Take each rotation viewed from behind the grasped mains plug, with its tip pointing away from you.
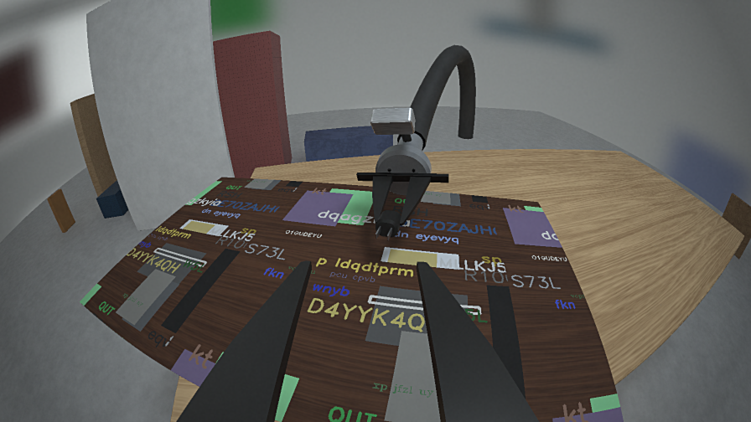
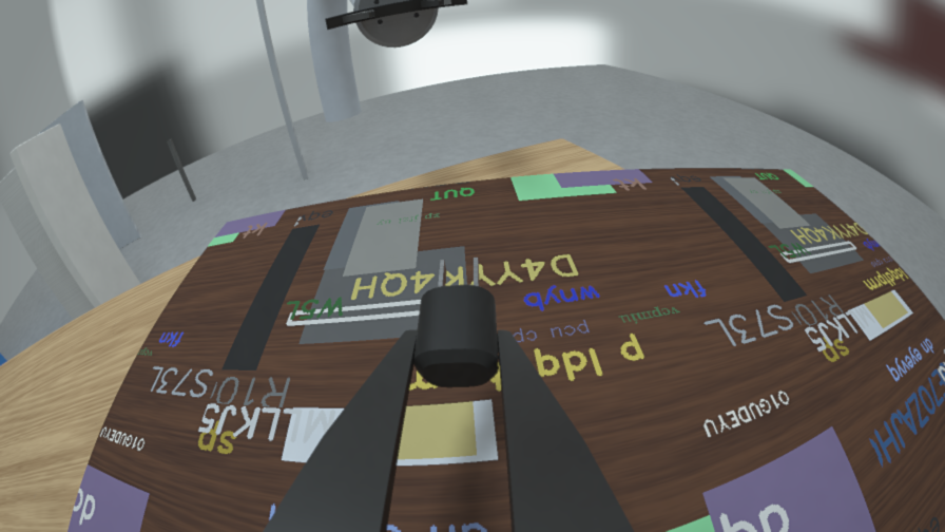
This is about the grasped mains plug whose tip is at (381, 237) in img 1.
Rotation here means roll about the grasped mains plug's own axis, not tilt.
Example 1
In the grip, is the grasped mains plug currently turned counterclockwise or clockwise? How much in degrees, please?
Counterclockwise, 5.4 deg
